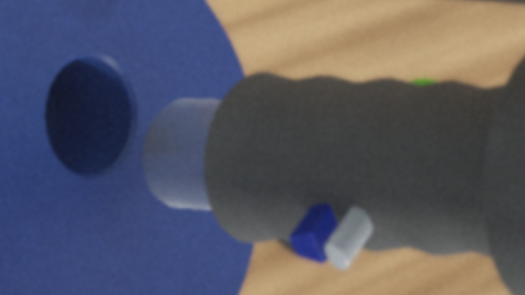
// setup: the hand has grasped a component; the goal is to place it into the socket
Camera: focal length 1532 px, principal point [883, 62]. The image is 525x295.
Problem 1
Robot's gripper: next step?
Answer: Tilt the component's back end 4 deg toward the top of the picture, pivoting on its tip. Move the component 2.7 mm toward the top of the picture and 3.7 mm to the near side. Then guide it straight in.
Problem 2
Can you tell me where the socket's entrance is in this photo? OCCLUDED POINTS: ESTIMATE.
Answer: [93, 115]
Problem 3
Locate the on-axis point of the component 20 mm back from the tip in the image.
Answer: [432, 166]
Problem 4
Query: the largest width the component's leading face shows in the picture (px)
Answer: 109 px
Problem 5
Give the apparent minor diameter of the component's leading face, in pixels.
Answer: 74 px
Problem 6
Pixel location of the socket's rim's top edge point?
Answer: [93, 56]
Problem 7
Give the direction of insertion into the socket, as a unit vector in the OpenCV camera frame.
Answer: [-0.97, 0.03, 0.23]
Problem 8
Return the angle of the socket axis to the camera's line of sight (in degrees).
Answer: 49 deg
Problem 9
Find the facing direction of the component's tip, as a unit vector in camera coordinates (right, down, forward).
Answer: [-0.97, -0.03, 0.24]
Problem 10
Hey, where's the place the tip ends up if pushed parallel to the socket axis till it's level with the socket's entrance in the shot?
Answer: [131, 153]
